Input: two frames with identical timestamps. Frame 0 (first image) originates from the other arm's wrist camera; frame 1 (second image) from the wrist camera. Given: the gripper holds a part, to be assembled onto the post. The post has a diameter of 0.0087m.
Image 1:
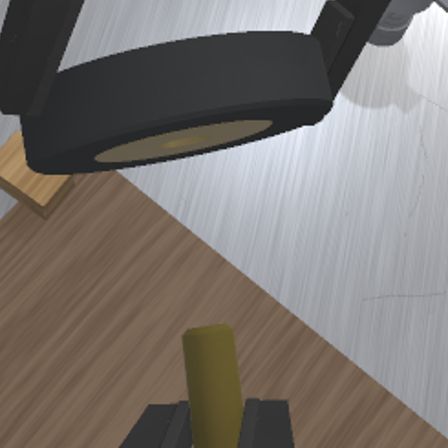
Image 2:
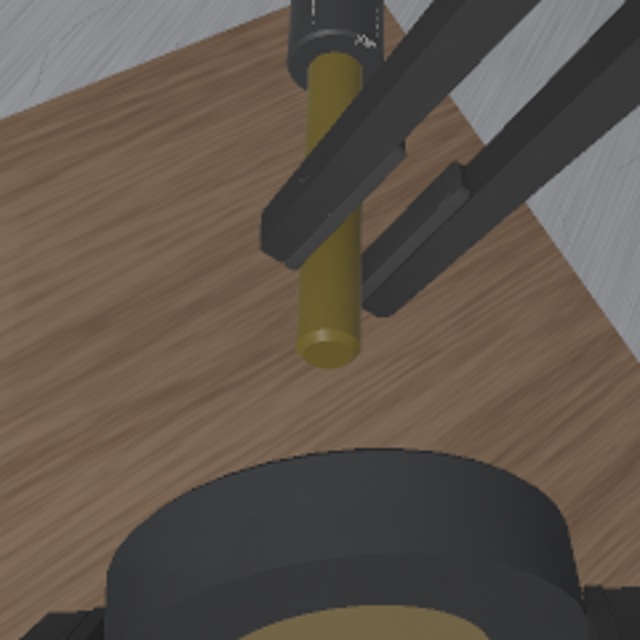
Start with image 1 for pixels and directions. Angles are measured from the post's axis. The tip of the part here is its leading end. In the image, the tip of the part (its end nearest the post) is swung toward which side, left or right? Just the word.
right
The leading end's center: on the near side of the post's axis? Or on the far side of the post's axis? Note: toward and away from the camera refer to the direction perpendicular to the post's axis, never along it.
near side
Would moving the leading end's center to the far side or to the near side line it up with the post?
far side
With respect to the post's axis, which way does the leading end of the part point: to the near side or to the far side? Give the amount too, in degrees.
4° to the far side
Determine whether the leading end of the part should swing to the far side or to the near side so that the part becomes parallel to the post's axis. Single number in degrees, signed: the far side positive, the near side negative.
-4
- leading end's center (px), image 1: (184, 142)
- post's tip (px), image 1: (206, 326)
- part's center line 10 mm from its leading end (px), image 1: (173, 85)
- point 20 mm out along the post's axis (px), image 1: (192, 205)
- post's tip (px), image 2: (328, 355)
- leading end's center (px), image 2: (341, 567)
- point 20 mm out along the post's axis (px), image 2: (324, 496)
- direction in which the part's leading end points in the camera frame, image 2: [-0.11, -0.69, 0.72]
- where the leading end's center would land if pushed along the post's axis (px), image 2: (344, 341)
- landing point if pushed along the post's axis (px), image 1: (205, 326)
